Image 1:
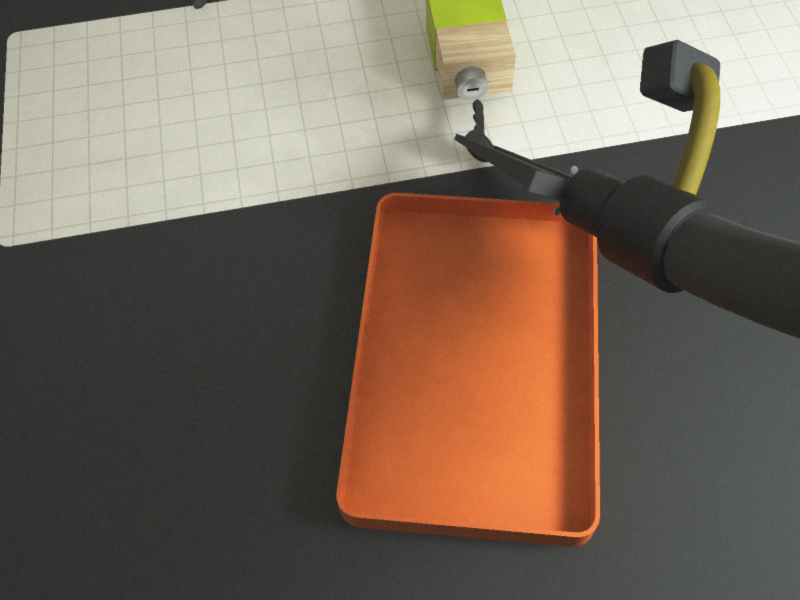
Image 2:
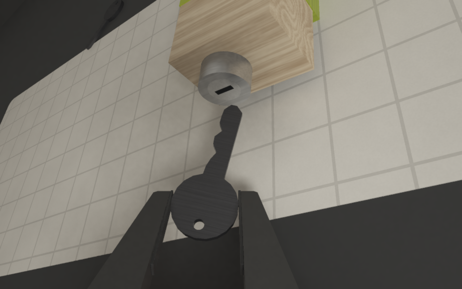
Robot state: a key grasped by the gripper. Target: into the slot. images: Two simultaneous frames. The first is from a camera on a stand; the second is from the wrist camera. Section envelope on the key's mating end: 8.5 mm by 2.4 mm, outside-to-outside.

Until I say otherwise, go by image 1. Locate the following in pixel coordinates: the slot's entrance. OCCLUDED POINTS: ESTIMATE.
x=472, y=89
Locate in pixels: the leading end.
x=477, y=100
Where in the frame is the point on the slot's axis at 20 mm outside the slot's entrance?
x=477, y=110
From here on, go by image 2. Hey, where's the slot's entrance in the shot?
x=224, y=90
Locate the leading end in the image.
x=234, y=106
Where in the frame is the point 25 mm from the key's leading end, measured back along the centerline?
x=219, y=158
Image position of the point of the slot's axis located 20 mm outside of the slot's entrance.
x=219, y=129
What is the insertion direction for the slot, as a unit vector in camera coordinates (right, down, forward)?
[0.08, -0.86, 0.50]
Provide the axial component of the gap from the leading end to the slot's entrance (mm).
6.7 mm
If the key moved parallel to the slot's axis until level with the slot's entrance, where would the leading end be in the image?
x=235, y=94
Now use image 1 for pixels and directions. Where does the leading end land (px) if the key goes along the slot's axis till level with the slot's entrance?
x=475, y=93
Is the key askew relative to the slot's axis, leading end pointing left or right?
Right
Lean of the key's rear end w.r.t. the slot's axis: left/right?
Left
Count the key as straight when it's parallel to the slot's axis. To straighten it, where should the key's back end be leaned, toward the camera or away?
It should be leaned away from the camera.
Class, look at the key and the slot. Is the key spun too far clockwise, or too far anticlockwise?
clockwise
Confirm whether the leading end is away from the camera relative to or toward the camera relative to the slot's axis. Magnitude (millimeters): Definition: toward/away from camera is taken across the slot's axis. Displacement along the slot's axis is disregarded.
Away, 5.3 mm
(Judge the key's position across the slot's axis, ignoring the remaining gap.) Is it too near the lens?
No
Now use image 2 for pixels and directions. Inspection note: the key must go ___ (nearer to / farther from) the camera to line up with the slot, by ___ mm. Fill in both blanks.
Nearer to, 2.1 mm
